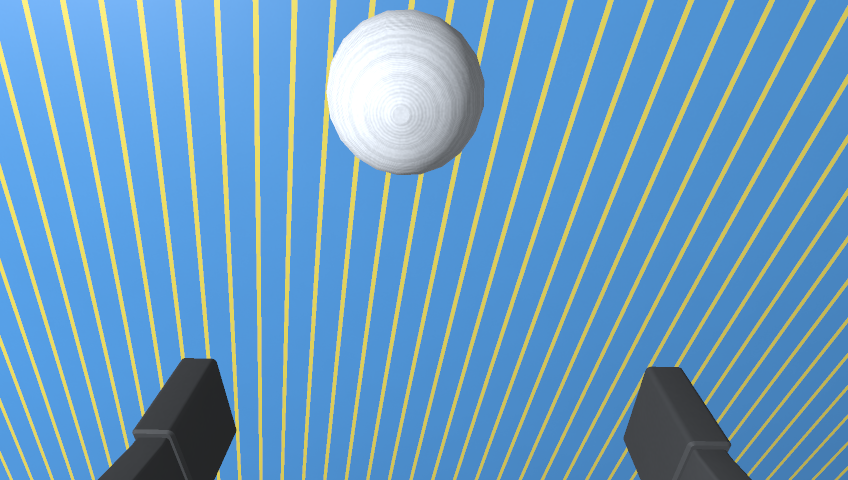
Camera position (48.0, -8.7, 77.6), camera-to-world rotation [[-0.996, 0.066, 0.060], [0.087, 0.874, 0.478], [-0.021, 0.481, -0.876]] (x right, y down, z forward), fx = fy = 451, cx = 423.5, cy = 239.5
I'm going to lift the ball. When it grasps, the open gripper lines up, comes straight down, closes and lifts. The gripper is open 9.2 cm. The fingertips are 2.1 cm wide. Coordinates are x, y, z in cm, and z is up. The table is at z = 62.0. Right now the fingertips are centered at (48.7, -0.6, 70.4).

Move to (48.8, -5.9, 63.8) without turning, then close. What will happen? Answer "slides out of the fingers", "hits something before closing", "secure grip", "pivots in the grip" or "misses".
secure grip

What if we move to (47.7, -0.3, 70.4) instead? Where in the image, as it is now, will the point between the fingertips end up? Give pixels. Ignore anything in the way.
(475, 408)

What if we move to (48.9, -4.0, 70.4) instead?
(404, 275)
